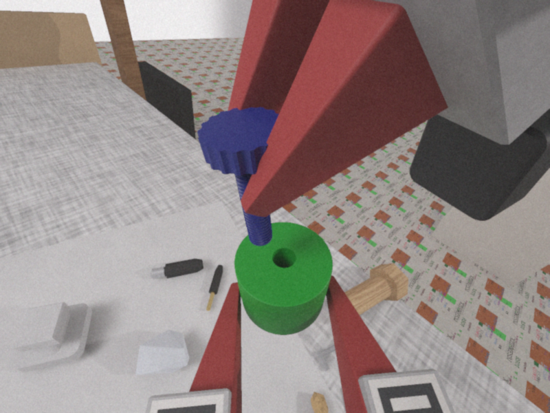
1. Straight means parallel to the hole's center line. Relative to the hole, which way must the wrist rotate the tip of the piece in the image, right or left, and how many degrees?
Left, 2.7 degrees
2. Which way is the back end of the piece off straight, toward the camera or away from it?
Toward the camera, by 2.3°.
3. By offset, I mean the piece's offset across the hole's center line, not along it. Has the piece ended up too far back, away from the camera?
No
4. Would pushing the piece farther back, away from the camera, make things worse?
No
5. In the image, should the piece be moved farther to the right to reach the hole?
Yes
